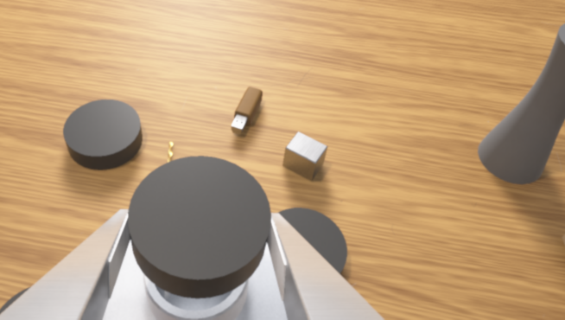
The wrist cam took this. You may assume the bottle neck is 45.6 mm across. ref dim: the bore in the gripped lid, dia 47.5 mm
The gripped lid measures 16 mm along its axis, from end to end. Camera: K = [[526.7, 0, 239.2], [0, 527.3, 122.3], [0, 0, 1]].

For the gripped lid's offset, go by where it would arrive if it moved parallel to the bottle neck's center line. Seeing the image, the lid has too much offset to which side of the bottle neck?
The right

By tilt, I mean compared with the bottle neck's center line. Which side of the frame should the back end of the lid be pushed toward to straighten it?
Left
